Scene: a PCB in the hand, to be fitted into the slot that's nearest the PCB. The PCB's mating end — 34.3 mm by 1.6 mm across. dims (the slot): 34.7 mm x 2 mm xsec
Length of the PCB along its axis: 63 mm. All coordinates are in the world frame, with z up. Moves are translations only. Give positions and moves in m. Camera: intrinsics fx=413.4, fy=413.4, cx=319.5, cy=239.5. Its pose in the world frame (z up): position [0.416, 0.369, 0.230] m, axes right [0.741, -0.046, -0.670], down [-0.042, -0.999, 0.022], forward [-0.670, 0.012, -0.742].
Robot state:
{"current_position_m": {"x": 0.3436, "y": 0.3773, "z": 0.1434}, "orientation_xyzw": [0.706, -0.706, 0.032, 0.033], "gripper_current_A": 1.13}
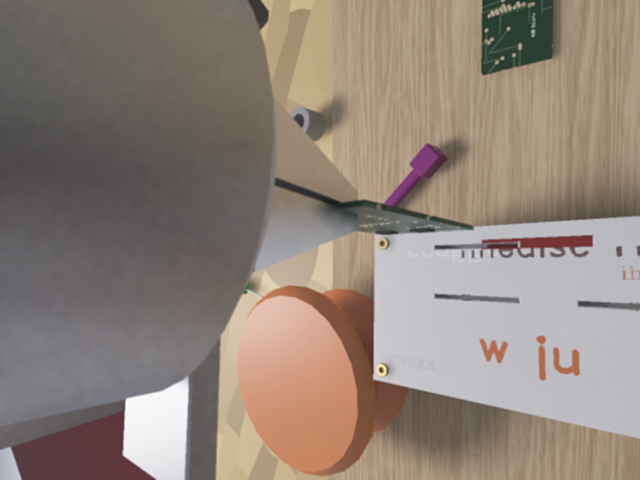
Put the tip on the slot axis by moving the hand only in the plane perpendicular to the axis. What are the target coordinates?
{"x": 0.3480, "y": 0.3737, "z": 0.1438}
